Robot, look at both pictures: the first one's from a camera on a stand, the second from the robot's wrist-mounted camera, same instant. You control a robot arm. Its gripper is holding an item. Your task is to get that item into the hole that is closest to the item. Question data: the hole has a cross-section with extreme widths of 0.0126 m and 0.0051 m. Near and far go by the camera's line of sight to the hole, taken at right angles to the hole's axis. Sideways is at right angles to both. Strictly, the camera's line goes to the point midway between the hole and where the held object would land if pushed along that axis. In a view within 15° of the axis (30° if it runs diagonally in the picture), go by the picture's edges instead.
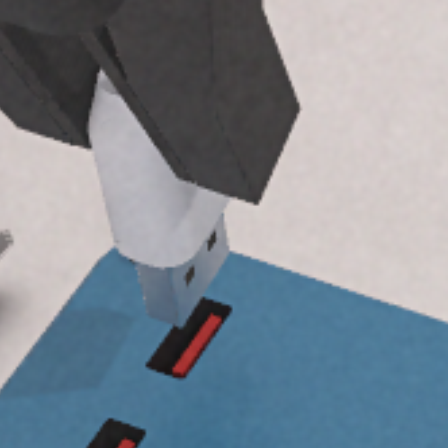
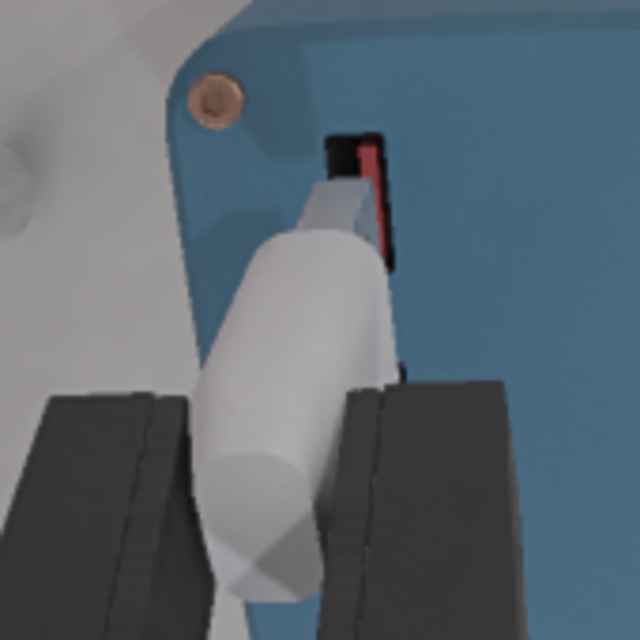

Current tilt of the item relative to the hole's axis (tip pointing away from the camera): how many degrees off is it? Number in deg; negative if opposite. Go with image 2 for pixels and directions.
-5
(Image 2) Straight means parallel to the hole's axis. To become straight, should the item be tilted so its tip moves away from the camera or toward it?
It should be tilted so its tip moves away from the camera.
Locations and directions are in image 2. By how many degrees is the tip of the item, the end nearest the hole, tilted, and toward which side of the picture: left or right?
3° to the left
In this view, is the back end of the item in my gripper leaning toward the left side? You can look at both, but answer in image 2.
No
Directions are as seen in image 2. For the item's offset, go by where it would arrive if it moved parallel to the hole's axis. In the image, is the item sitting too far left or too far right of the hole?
Right
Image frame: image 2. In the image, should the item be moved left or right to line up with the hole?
Left
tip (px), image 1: (189, 284)
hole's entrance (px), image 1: (189, 336)
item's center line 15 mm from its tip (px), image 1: (171, 196)
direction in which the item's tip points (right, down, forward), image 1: [0.03, 0.56, 0.82]
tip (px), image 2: (352, 248)
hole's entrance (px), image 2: (360, 205)
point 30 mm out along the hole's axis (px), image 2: (285, 357)
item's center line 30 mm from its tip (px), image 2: (278, 470)
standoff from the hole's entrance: 0.94 cm
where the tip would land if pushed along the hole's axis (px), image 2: (371, 207)
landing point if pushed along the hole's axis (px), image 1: (195, 341)
